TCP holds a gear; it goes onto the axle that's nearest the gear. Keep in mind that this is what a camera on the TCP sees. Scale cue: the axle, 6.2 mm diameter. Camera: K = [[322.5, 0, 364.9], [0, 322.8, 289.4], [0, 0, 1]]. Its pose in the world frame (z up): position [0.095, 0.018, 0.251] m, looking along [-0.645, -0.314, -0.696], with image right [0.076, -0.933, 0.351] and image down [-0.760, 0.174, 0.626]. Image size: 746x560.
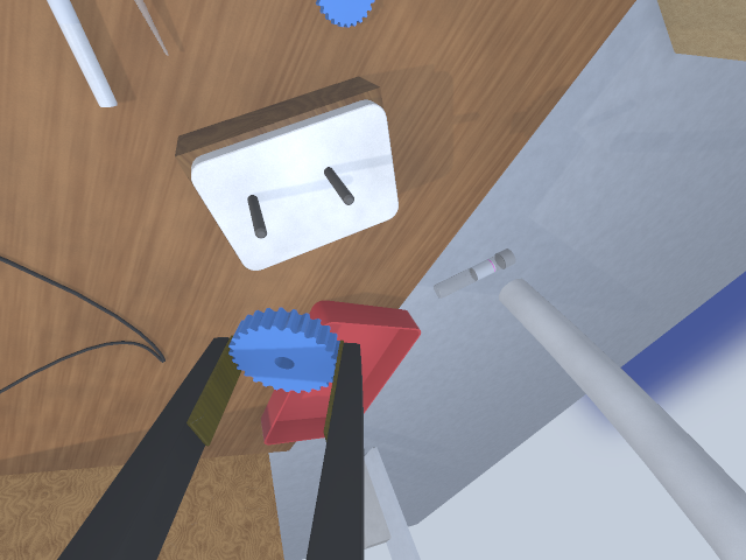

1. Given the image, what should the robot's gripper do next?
Swing the gear's tail end 25° right, pivoting on its leading end. Then guide it straight on.
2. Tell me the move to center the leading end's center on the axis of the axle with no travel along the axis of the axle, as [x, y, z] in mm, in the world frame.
[0.3, 0.5, 0.0]
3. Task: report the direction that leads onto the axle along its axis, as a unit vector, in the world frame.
[0.00, 0.00, -1.00]
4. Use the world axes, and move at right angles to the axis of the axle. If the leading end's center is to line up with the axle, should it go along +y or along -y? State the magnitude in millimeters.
0 mm
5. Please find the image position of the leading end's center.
x=290, y=344
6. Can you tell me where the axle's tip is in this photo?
x=261, y=234
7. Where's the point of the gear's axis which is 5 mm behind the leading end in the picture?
x=286, y=356
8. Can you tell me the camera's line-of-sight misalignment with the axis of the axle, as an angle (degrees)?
31°
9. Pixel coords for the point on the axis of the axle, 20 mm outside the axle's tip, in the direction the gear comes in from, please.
x=266, y=255
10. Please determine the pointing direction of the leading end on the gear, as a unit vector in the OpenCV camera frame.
[0.08, -0.67, 0.74]
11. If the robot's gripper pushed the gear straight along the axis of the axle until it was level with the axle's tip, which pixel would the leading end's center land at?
x=262, y=235
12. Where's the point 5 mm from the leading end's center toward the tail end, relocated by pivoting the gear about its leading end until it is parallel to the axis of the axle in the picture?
x=293, y=355
